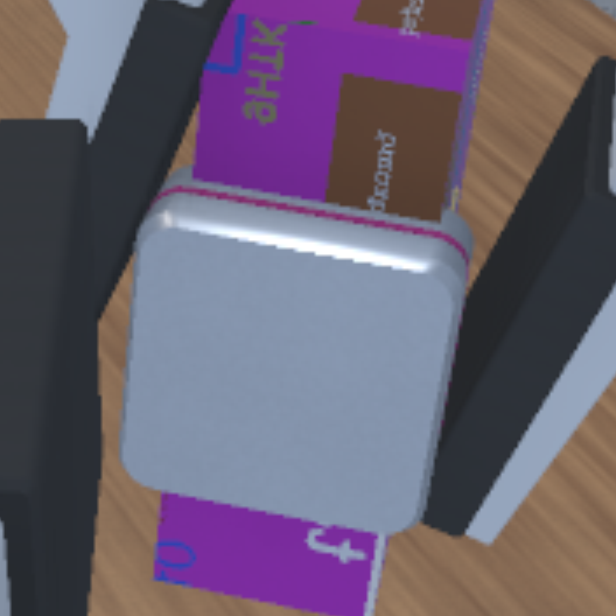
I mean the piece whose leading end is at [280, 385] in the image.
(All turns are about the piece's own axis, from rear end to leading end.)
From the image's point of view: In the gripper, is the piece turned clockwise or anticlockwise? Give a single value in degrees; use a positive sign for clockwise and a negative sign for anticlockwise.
-16
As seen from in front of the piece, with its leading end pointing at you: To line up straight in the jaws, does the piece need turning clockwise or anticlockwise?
Clockwise
